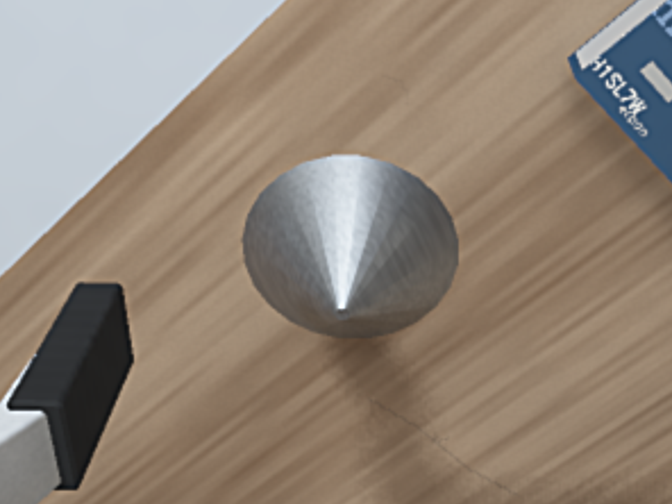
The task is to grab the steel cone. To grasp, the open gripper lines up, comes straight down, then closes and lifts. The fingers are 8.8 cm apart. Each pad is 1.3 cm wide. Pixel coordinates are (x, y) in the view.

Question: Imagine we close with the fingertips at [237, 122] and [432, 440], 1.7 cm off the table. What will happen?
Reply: It slips out of the fingers as they lift.
